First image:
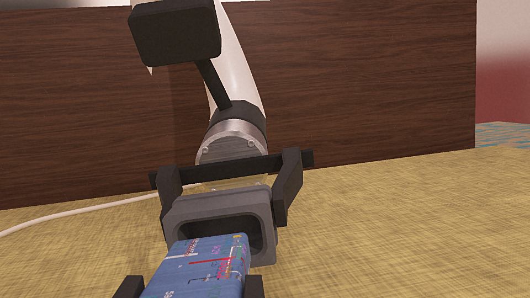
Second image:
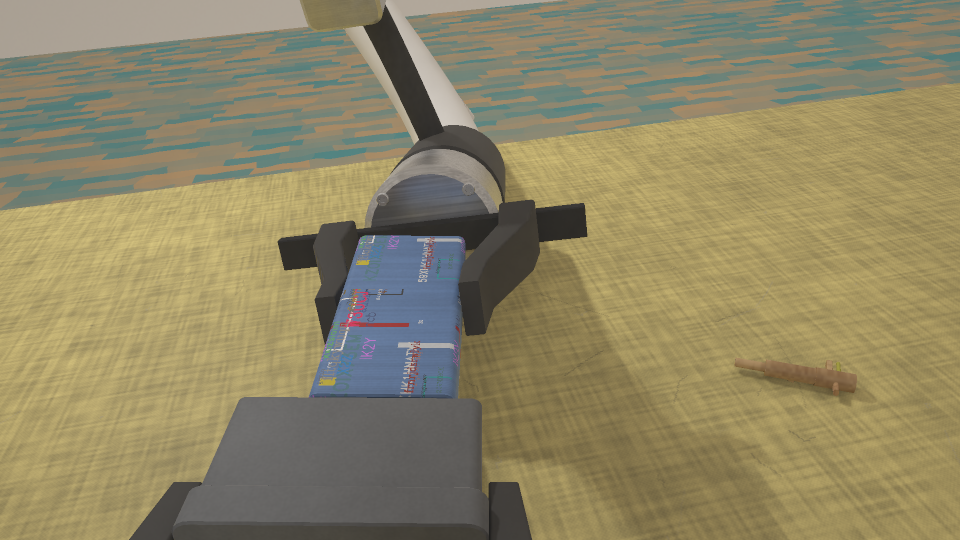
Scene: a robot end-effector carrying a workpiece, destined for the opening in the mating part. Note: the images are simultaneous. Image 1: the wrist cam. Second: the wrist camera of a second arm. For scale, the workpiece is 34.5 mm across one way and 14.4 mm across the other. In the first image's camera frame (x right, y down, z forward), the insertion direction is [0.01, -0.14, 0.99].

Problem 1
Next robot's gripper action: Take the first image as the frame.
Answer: It's lined up and straight, so slide it straight in.
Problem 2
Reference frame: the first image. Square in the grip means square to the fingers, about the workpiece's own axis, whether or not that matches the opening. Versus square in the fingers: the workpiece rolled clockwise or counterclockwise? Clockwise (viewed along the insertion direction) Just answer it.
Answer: Counterclockwise
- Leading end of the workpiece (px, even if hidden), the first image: (212, 251)
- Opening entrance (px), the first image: (219, 240)
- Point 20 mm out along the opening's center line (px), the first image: (213, 258)
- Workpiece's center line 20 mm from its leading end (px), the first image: (204, 271)
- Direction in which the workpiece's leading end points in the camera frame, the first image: [0.01, -0.14, 0.99]
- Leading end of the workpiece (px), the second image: (382, 417)
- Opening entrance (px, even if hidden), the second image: (365, 449)
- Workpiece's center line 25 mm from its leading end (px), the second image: (395, 349)
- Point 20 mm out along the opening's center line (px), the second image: (378, 387)
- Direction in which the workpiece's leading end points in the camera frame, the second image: [-0.01, 0.55, -0.84]
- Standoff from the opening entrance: 10.3 mm
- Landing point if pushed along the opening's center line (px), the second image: (376, 451)
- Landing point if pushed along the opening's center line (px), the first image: (215, 242)
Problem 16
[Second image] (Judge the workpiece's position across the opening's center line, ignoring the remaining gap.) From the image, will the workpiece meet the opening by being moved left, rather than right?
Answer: Yes
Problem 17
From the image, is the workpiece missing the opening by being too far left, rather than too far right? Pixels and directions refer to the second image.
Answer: No
